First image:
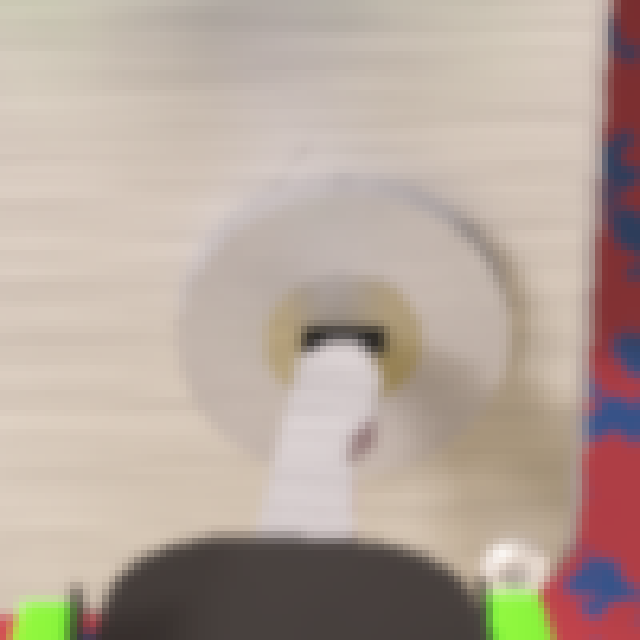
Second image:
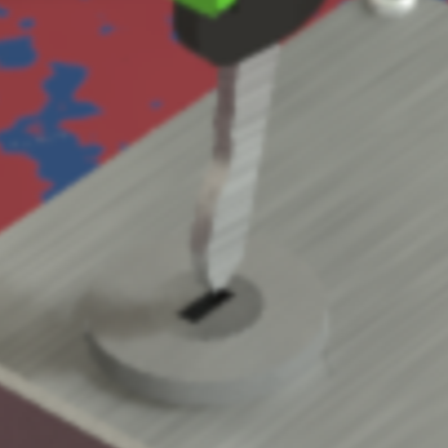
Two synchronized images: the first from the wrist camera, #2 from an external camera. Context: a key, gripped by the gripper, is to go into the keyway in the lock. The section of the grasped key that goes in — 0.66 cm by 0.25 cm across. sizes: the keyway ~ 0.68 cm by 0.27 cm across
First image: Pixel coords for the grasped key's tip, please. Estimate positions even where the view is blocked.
[345, 355]
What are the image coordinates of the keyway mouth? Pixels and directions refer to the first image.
[343, 341]
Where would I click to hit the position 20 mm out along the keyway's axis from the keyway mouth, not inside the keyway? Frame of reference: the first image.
[352, 486]
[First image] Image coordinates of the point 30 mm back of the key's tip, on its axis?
[304, 552]
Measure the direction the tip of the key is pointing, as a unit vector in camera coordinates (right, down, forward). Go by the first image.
[0.14, -0.47, 0.87]
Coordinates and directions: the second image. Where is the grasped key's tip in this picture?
[210, 283]
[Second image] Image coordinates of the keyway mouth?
[205, 304]
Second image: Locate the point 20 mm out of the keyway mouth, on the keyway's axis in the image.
[201, 154]
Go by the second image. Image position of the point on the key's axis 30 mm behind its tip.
[250, 49]
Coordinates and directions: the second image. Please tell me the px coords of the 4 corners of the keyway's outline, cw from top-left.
[175, 314], [217, 285], [236, 295], [194, 324]
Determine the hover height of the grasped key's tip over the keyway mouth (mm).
3.3 mm
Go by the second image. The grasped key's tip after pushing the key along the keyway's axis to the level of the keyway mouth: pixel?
[211, 307]
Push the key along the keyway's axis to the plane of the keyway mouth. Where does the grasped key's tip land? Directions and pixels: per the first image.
[343, 333]
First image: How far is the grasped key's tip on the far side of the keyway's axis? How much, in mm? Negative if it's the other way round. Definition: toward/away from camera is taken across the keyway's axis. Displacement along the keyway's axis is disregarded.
-0.8
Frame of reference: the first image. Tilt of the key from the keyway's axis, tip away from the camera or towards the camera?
Away
